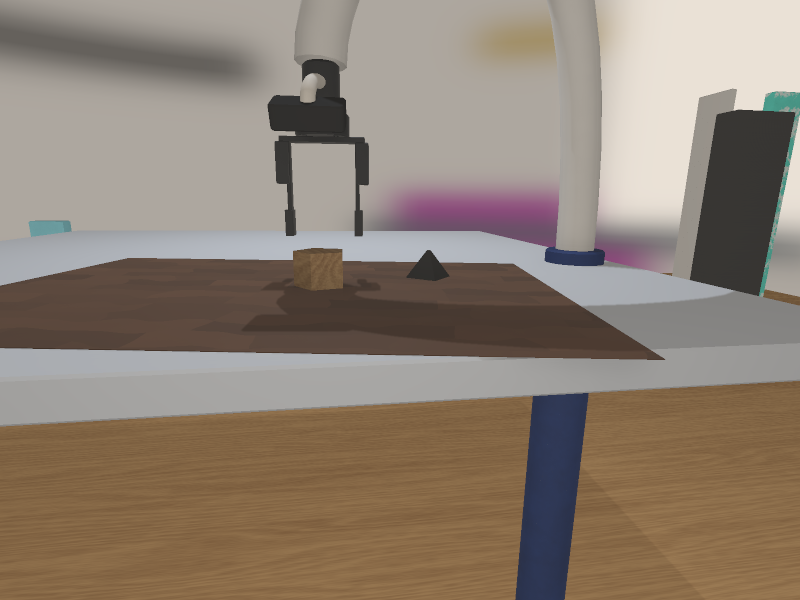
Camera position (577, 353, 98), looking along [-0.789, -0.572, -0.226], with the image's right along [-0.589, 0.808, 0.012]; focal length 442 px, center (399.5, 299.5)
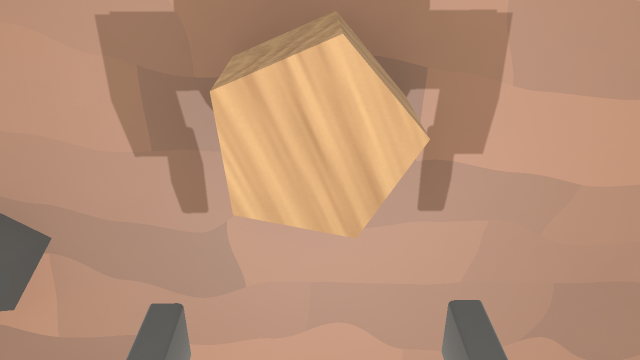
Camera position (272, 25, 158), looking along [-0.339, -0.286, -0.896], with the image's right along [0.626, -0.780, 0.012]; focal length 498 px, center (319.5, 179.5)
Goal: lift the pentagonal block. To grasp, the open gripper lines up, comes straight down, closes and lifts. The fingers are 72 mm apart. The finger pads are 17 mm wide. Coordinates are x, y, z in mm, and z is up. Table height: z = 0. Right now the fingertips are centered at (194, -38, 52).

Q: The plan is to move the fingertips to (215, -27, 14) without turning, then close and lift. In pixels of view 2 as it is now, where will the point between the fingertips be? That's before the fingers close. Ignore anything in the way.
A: (329, 192)

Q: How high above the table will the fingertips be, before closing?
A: 14 mm

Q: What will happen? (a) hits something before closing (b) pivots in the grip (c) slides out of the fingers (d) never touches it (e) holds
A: e

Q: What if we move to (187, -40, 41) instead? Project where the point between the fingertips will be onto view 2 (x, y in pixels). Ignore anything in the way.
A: (307, 322)
